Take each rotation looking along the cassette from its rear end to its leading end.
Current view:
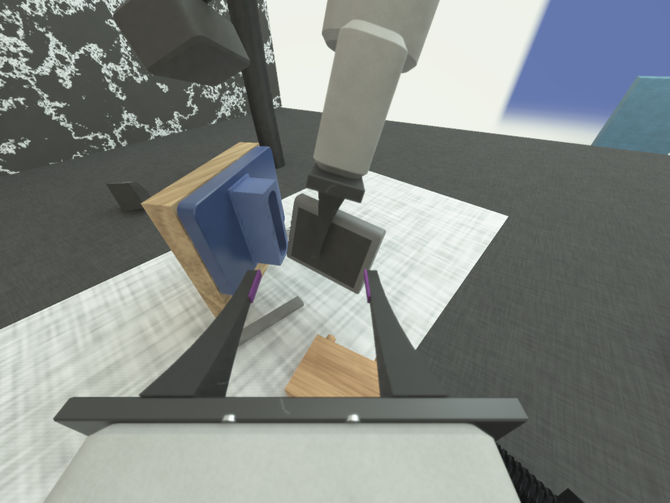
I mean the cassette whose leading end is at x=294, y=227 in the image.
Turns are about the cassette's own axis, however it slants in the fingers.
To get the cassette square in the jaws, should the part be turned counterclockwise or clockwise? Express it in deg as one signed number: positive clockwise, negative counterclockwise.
4
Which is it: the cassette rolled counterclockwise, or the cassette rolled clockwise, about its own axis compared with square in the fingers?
Counterclockwise
